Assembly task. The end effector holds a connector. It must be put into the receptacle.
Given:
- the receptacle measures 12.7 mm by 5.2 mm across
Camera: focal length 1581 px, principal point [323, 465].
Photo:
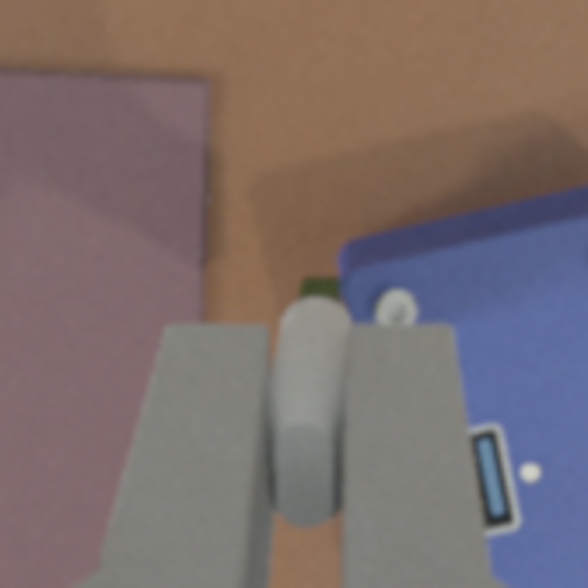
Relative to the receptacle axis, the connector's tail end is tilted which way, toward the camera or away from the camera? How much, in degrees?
Away, 1°
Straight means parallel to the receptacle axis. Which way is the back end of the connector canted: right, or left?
It's canted left.
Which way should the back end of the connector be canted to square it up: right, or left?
It should be canted right.
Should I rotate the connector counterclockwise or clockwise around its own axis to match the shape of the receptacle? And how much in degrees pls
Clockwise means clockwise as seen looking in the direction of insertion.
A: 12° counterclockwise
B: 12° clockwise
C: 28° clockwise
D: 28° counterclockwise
A
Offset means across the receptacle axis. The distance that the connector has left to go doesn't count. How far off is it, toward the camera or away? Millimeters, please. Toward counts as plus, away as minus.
+23.3 mm
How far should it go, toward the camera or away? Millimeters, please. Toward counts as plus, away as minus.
-23.3 mm
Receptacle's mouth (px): [484, 481]
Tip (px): [321, 328]
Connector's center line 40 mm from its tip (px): [304, 468]
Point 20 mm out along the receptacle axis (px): [507, 551]
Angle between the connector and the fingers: 17°
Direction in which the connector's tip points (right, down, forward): [0.04, -0.39, 0.92]
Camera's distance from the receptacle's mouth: 18.7 cm
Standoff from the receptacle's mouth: 2.5 mm
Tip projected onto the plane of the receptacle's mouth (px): [321, 322]
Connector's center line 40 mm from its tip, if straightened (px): [332, 458]
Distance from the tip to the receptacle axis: 27.4 mm
